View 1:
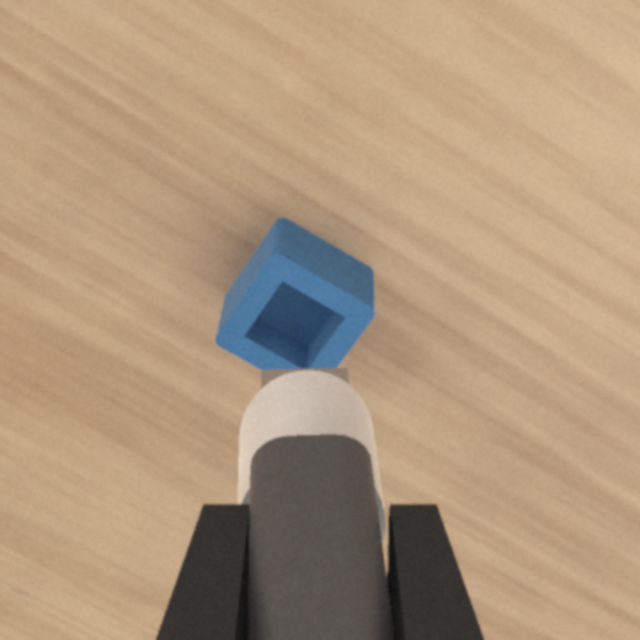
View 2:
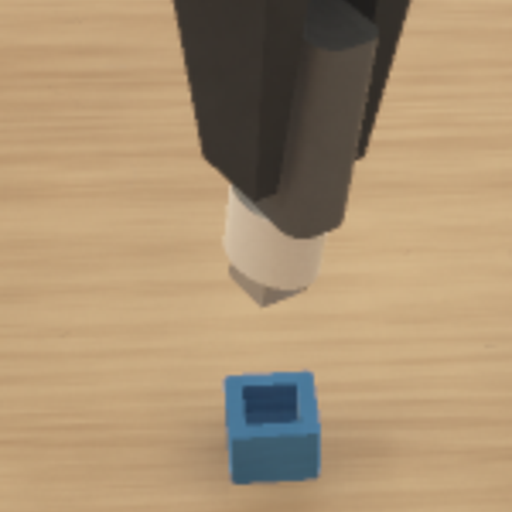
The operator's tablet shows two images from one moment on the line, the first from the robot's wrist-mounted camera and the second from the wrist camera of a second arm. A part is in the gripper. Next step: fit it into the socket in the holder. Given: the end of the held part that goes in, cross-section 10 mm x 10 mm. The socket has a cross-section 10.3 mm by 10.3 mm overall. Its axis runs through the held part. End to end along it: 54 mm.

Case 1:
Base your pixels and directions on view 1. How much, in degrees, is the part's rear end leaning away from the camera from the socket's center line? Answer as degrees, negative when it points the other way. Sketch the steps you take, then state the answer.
If it were straight, the part would be seen about 33° from end-on
It's seen about 39° from end-on
Its rear end leans 39 - 33 = 6° away from the camera, so its tip points toward the camera
Answer: +6
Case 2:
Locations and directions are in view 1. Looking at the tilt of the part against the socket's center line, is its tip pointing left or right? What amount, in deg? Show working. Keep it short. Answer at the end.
Tip at [304, 401]
30 mm back along its center line: [315, 607]
If it were straight, that would be at [290, 582]
The difference has a component of 27.7 px right
At about 10.67 px/mm, that's 27.7 / 10.67 = 2.6 mm
Its rear end leans asin(2.6 / 30) = 5° that way, so its tip points left
Answer: Left, 5°
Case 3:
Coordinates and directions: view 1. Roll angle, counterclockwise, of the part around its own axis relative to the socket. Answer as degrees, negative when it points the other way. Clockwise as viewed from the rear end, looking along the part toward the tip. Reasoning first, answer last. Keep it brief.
Across its tip, its midline runs from [264, 402] to [344, 400]
Matched to the socket, that would run from [270, 385] to [338, 417]
So it's rolled about 32° counterclockwise
Answer: +32
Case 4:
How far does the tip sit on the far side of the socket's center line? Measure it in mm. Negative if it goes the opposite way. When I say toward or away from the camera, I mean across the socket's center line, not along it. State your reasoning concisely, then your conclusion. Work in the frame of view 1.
View 1: tip at [304, 401], socket at [294, 326]
View 2: tip at [267, 283], socket at [271, 404]
Let g be the gap along the axis, d the offset away from view 1's camera, and s the offset to the right in view 1
s ≈ 2.2 mm
In view 1 it looks 8.5 mm out along the axis: 0.5 g + 0.87 d - 0.01 s = 8.5
In view 2 it looks 21.1 mm out along the axis: 0.72 g - 0.6 d + 0.35 s = 21.1
Solving: g = 24.6 mm, d = -4.3 mm
Answer: -4.3
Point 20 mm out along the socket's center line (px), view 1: [285, 408]
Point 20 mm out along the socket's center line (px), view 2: [270, 321]
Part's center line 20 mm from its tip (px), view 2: [280, 192]
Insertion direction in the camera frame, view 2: [-0.01, 0.69, 0.73]
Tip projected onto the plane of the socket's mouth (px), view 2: [269, 386]
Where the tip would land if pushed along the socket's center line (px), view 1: [312, 301]
